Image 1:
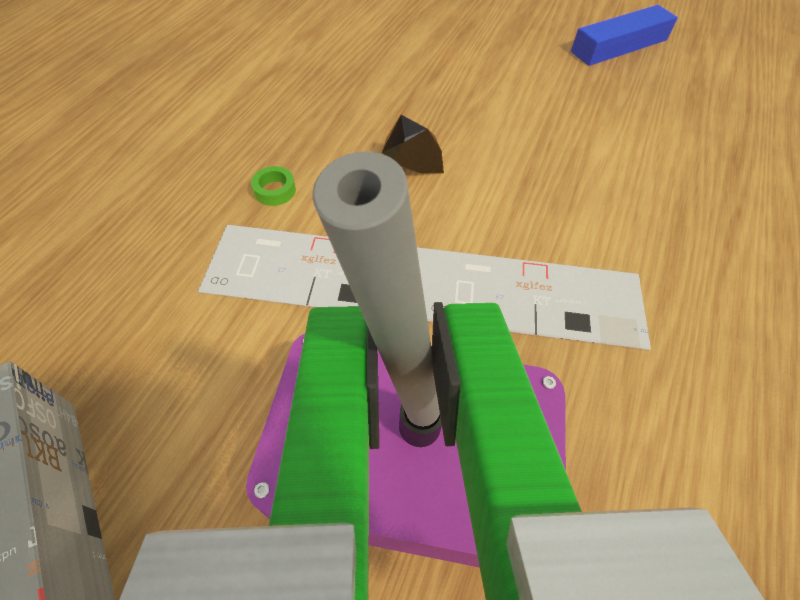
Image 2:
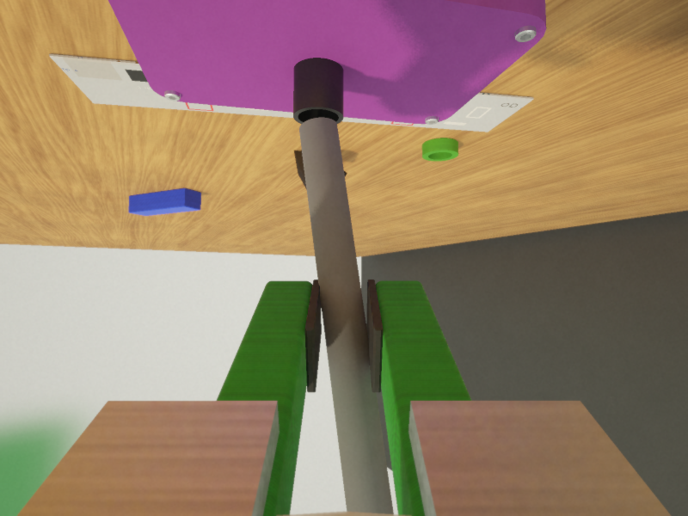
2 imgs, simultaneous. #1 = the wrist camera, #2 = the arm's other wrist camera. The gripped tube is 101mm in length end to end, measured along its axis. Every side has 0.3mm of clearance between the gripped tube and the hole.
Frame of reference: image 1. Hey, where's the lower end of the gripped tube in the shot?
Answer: (422, 408)

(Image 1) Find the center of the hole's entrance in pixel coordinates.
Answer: (422, 411)

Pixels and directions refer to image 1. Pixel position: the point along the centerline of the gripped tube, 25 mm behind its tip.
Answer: (416, 385)

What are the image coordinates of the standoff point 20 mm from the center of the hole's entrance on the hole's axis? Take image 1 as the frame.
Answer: (427, 384)

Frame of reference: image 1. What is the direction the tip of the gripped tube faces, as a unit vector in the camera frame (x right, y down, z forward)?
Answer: [0.11, 0.42, 0.90]

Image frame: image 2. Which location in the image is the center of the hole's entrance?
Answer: (318, 117)

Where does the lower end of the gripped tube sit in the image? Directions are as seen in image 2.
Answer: (318, 127)

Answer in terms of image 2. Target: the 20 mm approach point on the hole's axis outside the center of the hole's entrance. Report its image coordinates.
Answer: (317, 193)

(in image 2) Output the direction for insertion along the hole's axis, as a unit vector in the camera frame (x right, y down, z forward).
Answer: [0.00, -1.00, 0.07]

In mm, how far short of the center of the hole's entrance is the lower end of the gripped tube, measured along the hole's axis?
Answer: 3 mm

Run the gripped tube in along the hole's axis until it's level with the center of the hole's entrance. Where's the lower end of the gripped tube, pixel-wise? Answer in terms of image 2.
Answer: (318, 117)

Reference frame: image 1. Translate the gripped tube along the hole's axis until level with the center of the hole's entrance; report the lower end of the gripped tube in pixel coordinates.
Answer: (422, 412)

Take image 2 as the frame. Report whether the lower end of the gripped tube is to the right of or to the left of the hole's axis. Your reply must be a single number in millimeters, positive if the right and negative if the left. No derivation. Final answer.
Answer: 0

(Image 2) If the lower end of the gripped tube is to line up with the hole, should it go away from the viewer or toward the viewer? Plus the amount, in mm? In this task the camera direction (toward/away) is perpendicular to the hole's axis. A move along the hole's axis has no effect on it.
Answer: 0 mm

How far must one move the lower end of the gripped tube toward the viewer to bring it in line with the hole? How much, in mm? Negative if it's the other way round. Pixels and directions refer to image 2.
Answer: 0

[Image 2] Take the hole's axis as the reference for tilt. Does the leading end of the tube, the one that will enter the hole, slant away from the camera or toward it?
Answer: away

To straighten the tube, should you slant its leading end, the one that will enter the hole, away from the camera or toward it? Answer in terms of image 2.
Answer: toward

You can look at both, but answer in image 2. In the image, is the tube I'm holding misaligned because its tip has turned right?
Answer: No

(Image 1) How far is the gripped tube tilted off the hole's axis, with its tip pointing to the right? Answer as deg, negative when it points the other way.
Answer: 5.8
